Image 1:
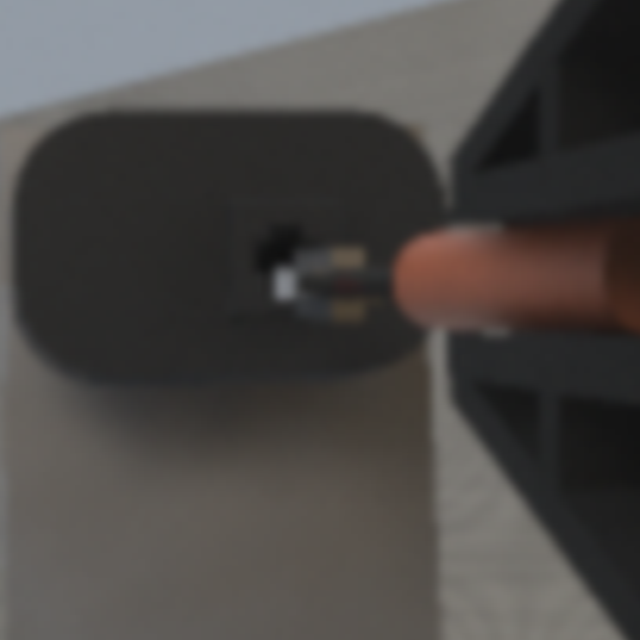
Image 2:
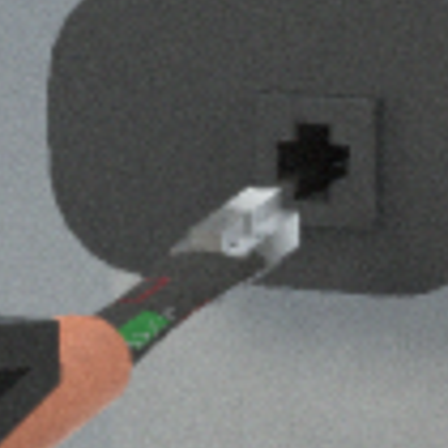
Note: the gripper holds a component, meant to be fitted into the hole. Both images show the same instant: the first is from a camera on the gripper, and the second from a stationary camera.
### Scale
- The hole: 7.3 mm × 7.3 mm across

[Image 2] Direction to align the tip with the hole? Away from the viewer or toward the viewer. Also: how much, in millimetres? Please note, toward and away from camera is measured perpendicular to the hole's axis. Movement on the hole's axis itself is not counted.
1.1 mm toward
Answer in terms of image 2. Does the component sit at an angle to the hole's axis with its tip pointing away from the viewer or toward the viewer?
Away
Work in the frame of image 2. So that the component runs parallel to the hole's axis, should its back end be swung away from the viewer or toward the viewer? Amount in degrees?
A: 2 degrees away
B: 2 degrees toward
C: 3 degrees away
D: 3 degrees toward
C
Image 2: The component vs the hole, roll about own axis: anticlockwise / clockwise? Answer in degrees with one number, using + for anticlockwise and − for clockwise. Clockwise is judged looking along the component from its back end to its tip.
-1
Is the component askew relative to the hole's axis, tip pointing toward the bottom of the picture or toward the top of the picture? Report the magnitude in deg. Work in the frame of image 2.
7 degrees up
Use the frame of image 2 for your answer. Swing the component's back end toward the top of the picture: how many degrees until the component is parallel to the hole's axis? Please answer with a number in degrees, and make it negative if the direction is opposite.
+7
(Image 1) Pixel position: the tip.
(307, 285)
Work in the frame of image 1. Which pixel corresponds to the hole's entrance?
(287, 258)
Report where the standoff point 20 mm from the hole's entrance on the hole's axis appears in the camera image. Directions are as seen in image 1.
(316, 236)
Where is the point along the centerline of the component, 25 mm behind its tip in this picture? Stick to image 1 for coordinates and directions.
(376, 283)
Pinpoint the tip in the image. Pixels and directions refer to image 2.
(265, 224)
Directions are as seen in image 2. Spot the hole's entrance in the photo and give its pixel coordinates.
(311, 163)
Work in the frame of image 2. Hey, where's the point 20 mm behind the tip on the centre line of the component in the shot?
(189, 281)
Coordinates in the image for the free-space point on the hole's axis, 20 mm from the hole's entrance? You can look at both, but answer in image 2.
(218, 194)
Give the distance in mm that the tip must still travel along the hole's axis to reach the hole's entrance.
11.0 mm
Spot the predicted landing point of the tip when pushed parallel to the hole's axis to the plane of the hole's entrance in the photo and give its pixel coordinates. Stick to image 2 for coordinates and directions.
(315, 206)
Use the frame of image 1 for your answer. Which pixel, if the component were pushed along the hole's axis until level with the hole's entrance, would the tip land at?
(291, 295)
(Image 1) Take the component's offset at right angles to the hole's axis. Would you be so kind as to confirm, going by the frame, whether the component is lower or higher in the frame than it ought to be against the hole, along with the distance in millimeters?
Lower, 4.0 mm
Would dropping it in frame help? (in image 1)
No
